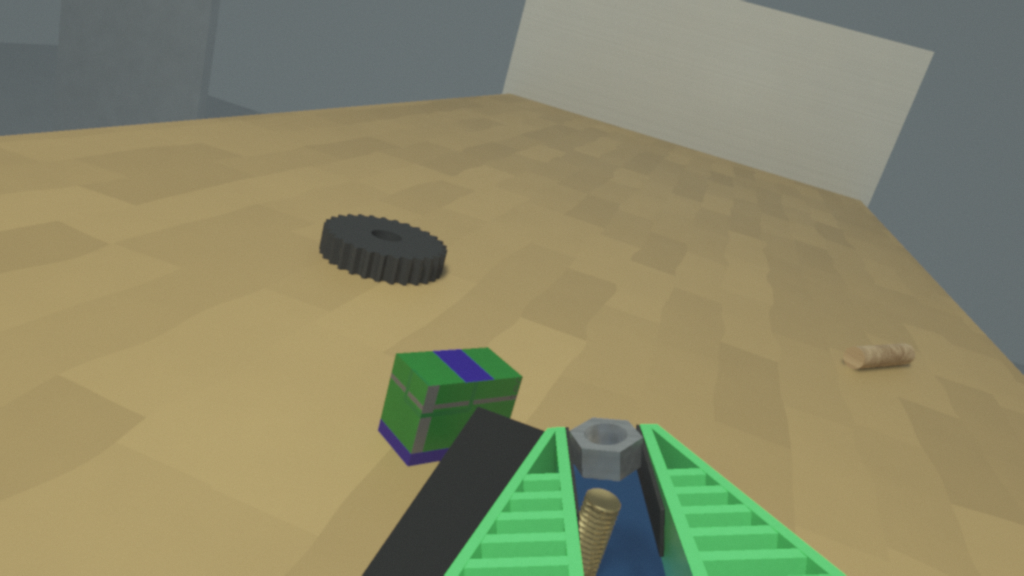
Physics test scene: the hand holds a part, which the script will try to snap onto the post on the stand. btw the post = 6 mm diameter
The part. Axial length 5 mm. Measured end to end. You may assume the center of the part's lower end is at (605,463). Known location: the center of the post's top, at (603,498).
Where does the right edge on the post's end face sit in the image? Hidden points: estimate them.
(621,506)
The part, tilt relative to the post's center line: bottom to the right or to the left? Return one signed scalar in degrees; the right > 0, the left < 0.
+17
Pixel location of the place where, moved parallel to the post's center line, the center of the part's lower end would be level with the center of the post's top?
(592,501)
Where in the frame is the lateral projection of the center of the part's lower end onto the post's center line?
(617,461)
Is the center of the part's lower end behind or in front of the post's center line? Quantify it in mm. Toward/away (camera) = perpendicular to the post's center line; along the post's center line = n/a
1.9 mm in front
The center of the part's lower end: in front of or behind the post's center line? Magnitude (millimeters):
1.9 mm in front
